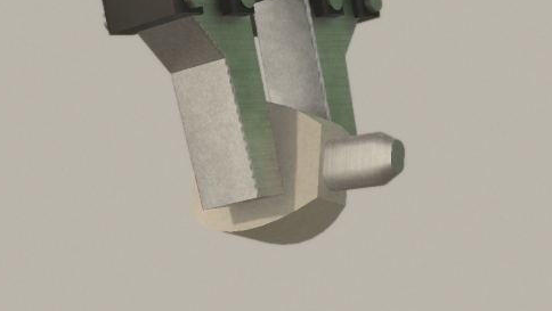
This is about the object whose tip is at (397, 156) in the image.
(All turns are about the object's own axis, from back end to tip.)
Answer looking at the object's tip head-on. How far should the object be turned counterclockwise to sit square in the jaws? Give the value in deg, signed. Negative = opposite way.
16
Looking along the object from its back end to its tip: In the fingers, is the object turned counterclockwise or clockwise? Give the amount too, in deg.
counterclockwise, 16°
